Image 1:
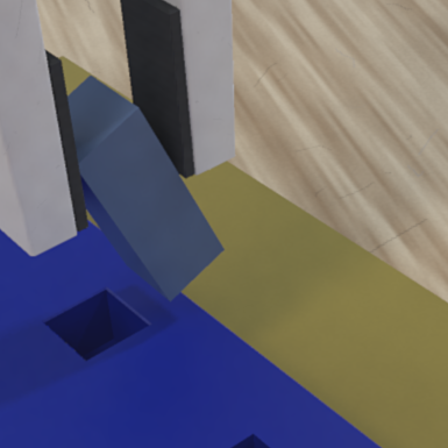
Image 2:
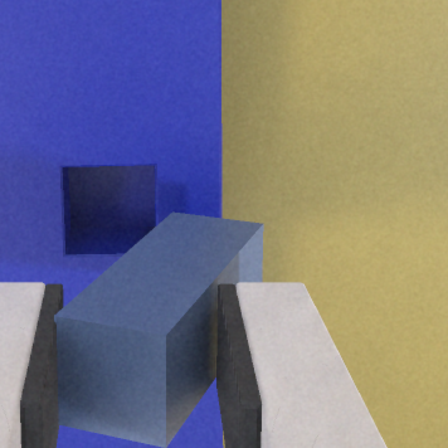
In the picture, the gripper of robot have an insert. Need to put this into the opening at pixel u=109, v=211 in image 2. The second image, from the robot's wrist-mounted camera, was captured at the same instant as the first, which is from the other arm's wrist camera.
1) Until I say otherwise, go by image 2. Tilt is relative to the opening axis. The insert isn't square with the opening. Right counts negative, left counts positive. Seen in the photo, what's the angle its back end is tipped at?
22°
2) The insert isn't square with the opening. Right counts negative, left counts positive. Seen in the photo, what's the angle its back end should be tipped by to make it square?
-22°
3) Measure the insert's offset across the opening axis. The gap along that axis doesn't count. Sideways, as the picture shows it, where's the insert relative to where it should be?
Too far right
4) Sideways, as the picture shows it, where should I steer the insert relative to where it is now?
Further left
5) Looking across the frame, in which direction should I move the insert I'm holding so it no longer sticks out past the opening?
To the left.
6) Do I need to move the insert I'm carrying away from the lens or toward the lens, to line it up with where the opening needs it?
I need to move it toward the lens.
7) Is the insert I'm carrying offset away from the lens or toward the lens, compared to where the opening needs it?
It's offset away from the lens.
